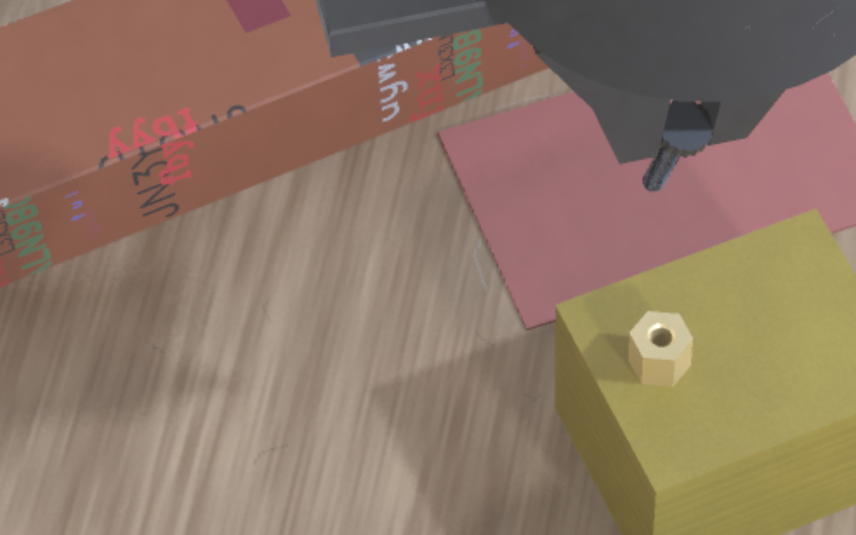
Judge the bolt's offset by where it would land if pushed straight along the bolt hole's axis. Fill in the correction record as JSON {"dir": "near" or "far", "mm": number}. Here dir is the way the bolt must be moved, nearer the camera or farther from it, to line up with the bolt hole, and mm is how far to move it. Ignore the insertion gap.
{"dir": "near", "mm": 9.0}
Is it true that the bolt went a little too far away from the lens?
Yes
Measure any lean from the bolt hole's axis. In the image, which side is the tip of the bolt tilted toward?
Left
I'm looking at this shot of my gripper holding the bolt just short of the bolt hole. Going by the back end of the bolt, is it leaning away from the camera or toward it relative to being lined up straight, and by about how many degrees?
Toward the camera, 13.9°
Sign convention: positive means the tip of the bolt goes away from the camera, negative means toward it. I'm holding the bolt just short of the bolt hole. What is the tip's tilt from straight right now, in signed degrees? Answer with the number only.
13.9
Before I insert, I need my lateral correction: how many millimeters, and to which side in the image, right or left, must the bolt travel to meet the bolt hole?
3.2 mm, right
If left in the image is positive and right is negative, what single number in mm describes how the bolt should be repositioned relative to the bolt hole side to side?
-3.2 mm
